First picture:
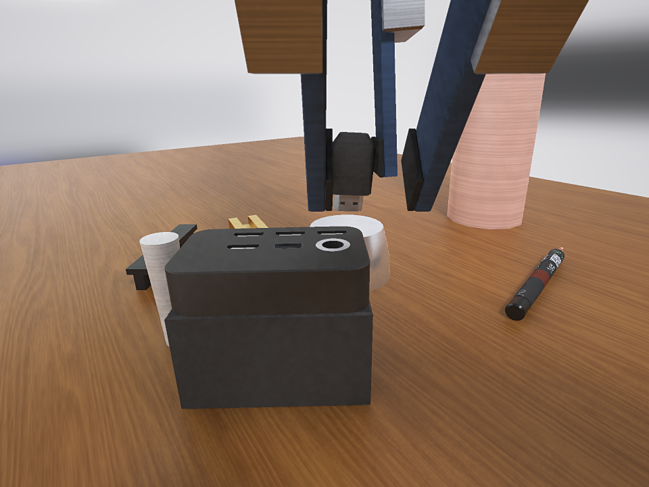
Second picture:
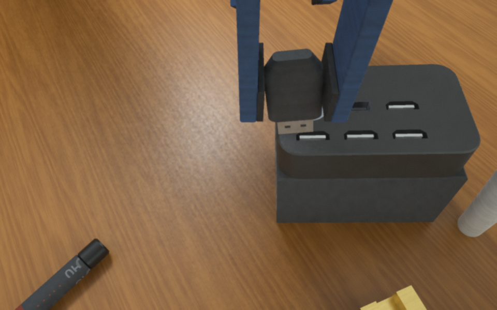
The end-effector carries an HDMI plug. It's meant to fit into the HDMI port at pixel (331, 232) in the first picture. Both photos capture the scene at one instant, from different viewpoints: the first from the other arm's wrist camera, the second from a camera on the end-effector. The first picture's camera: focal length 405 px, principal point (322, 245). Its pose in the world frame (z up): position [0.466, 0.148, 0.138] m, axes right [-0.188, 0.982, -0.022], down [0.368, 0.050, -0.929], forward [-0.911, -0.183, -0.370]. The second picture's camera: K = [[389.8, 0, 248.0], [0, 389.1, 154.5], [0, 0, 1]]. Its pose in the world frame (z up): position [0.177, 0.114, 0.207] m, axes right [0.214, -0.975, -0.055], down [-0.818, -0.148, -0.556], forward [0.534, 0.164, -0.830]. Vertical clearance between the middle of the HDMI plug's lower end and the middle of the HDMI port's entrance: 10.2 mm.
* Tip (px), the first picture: (347, 209)
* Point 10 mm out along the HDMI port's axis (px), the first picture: (331, 213)
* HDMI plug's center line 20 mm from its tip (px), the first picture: (351, 170)
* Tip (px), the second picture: (295, 129)
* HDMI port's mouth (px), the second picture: (312, 135)
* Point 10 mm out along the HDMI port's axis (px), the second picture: (314, 121)
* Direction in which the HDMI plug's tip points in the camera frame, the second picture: [0.12, 0.62, 0.77]
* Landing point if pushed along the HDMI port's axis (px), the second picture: (294, 143)
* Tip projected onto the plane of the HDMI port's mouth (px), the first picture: (347, 229)
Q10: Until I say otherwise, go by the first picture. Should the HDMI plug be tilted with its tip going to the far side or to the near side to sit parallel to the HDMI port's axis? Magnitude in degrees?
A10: 5° to the near side
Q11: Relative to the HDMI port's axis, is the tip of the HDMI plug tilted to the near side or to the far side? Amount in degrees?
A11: 5° to the far side
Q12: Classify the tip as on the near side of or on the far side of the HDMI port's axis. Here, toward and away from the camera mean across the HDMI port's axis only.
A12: Far side
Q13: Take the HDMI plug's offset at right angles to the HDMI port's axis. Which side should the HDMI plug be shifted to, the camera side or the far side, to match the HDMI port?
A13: The camera side, 4.5 mm.
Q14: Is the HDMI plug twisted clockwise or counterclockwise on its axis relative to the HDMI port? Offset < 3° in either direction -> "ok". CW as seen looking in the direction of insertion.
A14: ok
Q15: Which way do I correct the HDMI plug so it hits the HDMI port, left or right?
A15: left
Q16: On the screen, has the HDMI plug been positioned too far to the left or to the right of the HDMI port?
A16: It has been positioned too far to the right.
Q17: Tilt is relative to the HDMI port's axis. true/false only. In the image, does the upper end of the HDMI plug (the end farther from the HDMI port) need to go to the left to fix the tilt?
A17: true
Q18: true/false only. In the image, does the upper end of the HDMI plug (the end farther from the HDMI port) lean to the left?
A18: false
